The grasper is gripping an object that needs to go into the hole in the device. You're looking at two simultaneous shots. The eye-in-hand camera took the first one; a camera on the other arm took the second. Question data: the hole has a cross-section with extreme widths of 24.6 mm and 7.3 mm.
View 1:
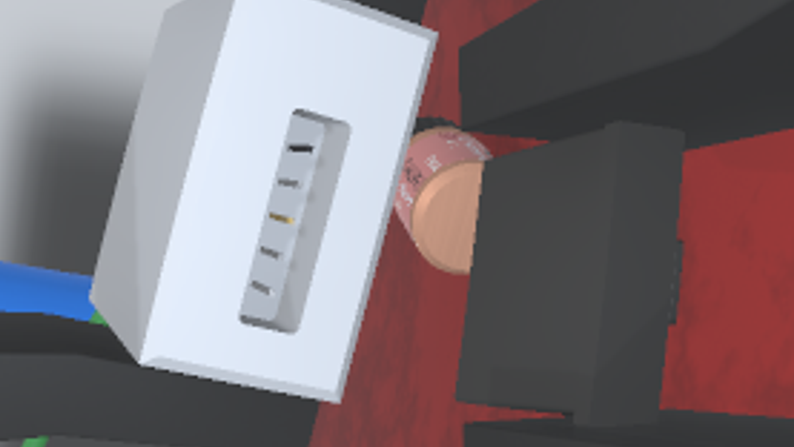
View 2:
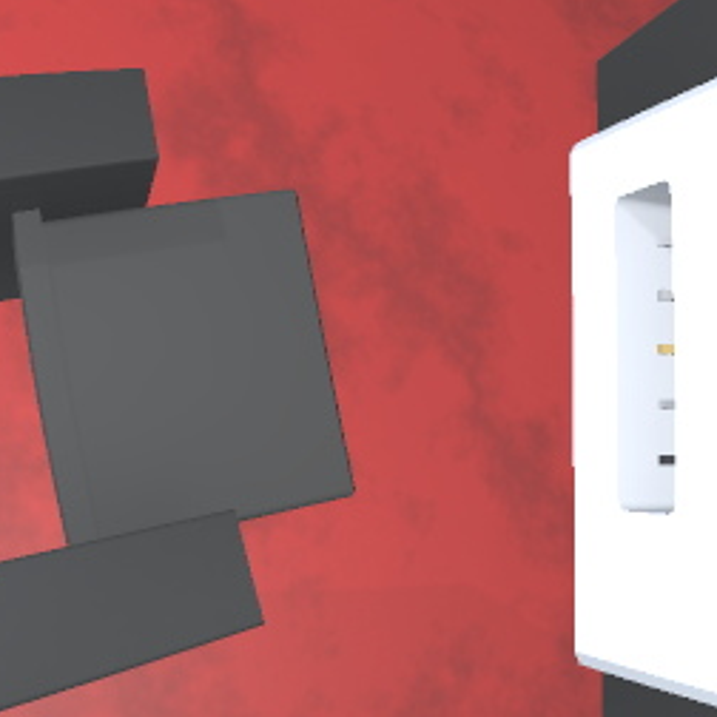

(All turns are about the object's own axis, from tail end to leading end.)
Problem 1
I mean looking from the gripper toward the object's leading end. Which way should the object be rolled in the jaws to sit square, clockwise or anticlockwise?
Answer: Anticlockwise
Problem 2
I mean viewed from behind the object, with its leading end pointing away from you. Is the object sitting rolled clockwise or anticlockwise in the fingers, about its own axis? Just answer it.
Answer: Clockwise
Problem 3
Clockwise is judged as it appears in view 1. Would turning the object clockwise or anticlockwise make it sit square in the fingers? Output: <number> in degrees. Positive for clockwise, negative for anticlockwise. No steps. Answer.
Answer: -9
